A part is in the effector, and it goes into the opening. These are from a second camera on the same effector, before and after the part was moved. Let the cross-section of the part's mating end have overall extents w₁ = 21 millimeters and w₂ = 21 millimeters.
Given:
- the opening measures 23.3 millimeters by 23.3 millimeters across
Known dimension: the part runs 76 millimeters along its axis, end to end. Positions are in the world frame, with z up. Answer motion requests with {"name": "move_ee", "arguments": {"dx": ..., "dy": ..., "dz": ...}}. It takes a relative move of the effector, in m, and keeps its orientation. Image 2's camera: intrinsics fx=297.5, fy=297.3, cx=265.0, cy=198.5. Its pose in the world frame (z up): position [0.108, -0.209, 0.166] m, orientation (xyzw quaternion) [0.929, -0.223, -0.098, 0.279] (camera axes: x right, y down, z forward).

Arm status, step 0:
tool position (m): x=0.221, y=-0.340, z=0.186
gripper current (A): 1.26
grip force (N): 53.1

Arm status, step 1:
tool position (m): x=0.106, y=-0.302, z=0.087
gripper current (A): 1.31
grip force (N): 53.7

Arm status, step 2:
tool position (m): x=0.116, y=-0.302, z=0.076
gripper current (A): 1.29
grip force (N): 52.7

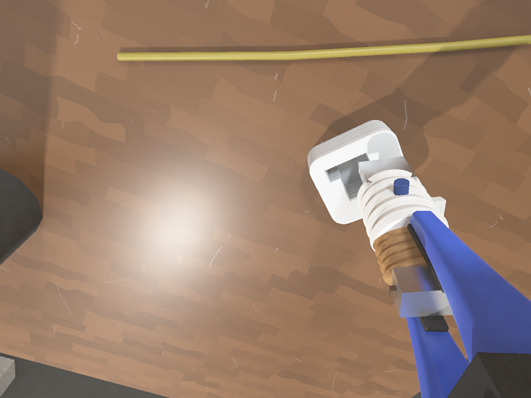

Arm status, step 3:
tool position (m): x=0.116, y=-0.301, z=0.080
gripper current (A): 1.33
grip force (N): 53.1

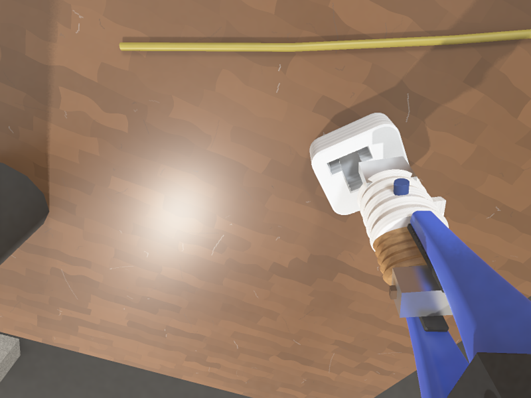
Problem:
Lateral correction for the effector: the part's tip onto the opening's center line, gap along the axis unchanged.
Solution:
{"name": "move_ee", "arguments": {"dx": -0.011, "dy": 0.001, "dz": 0.000}}

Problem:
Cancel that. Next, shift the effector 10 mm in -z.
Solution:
{"name": "move_ee", "arguments": {"dx": 0.000, "dy": 0.000, "dz": -0.010}}

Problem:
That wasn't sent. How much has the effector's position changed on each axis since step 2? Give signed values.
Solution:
x=0.000, y=0.001, z=0.004

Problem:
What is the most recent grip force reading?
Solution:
53.1 N
